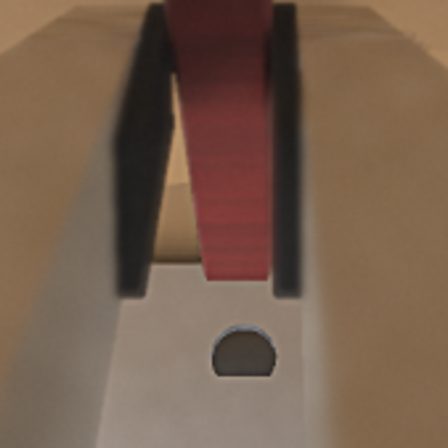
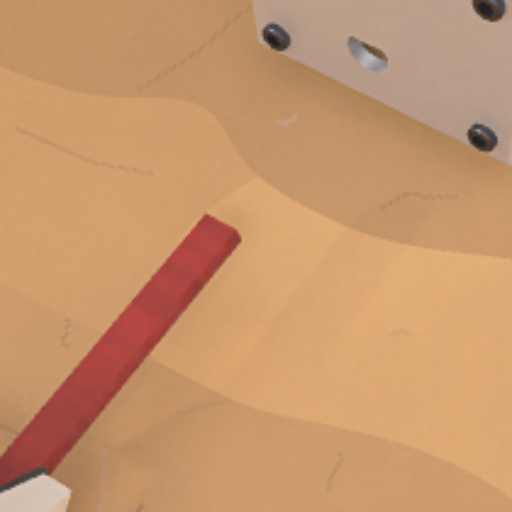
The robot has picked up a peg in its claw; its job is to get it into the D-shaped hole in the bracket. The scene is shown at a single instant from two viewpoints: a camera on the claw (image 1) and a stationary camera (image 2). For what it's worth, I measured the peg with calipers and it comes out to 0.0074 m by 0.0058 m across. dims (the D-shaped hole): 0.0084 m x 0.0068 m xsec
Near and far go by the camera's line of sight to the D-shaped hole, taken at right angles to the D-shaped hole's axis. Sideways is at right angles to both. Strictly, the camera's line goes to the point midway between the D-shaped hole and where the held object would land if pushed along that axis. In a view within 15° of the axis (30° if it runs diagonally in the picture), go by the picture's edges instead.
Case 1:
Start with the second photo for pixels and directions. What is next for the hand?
It's lined up and straight, so push it straight in.
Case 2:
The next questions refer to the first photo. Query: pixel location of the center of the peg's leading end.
[237, 261]
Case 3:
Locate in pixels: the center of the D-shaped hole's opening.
[243, 356]
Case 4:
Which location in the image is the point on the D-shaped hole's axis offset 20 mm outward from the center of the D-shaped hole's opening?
[241, 318]
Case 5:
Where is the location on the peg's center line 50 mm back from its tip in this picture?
[224, 78]
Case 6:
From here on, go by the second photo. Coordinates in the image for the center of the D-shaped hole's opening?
[367, 53]
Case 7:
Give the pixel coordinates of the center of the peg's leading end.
[222, 228]
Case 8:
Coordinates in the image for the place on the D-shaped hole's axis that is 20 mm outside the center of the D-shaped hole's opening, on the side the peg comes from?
[303, 130]
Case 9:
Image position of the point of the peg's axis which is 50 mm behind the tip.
[24, 467]
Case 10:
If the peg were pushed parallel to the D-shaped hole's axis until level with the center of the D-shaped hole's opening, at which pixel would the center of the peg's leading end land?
[367, 54]
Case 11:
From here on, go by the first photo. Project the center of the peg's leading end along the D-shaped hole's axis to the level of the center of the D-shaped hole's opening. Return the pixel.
[243, 354]
